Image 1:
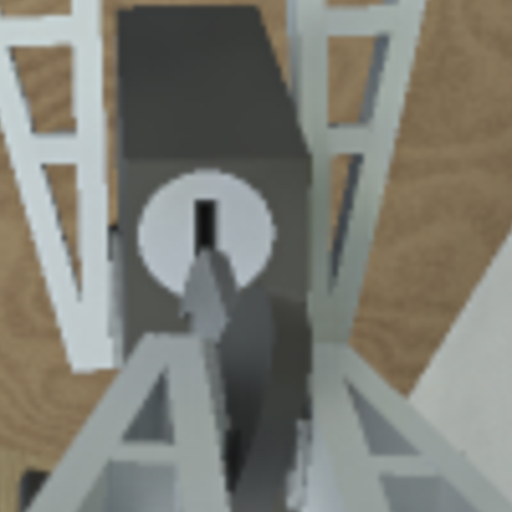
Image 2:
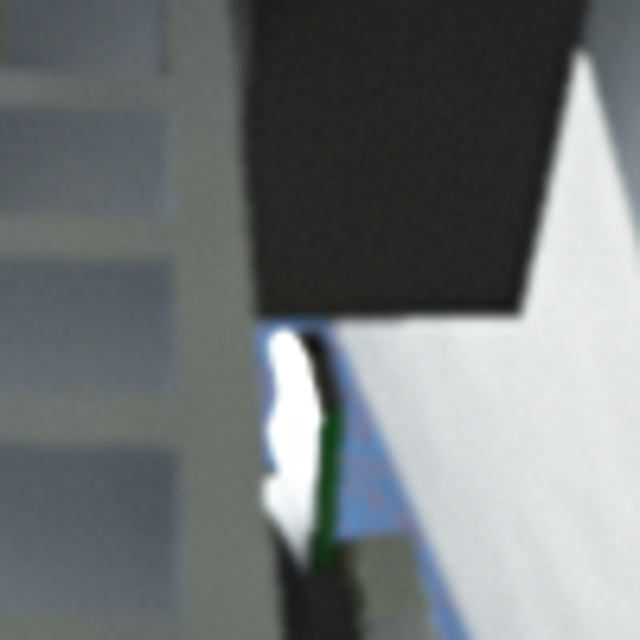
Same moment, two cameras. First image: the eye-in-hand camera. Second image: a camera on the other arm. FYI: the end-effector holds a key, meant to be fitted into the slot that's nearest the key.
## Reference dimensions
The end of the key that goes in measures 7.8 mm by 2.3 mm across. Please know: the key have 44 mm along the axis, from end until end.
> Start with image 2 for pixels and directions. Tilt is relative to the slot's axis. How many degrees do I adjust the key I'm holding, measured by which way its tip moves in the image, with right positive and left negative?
3°
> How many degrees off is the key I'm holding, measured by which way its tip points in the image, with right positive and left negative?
-3°
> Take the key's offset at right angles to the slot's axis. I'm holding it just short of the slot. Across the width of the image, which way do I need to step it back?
To the right.
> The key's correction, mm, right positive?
1.2 mm
